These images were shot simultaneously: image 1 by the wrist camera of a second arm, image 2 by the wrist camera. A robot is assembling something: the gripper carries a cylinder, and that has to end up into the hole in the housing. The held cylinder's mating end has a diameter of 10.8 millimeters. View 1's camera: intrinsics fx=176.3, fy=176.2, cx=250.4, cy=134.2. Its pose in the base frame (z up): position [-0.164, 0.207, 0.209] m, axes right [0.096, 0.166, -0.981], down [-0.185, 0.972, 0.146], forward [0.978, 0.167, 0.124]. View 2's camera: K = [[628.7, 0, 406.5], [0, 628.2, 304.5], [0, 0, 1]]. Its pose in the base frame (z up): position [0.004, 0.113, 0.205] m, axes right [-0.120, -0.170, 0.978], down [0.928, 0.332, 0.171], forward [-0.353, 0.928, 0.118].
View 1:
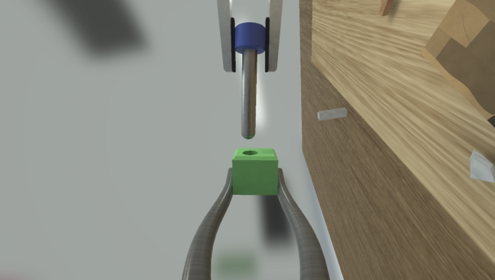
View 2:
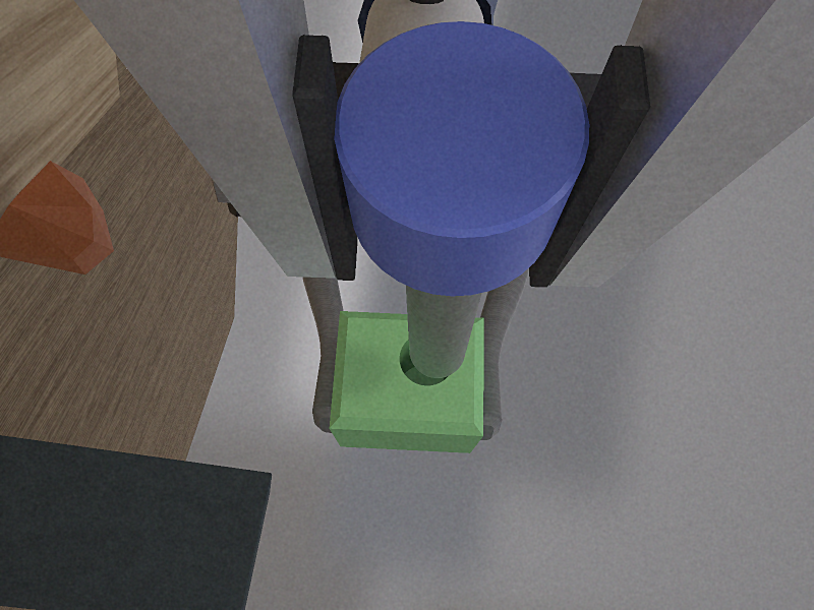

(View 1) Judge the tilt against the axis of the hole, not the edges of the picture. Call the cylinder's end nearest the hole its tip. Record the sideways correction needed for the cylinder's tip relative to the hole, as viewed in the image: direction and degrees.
Right, 2°
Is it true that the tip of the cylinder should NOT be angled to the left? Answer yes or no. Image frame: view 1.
yes
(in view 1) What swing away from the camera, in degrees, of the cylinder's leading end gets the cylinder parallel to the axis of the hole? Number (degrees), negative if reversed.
1
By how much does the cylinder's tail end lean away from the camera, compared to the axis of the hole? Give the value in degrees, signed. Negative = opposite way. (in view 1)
1
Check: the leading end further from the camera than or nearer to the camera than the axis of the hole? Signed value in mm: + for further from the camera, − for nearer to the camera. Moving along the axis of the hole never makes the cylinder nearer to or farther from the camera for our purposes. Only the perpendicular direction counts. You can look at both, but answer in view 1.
2.5
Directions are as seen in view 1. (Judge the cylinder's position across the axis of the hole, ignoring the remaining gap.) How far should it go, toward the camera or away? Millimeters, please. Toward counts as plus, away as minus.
+2.5 mm
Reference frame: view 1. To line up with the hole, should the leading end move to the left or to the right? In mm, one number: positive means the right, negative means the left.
1.5
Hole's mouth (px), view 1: [250, 152]
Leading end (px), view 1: [248, 139]
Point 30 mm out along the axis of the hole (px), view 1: [250, 113]
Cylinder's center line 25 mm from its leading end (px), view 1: [248, 106]
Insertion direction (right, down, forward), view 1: [0.00, 0.98, 0.19]
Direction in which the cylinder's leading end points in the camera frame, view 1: [-0.02, 0.99, 0.16]
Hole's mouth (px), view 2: [427, 358]
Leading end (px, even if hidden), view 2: [436, 357]
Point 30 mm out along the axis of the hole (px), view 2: [433, 311]
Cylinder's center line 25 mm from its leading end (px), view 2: [440, 318]
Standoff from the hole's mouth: 10.0 mm
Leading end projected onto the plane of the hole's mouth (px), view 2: [434, 370]
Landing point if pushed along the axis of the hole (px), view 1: [248, 151]
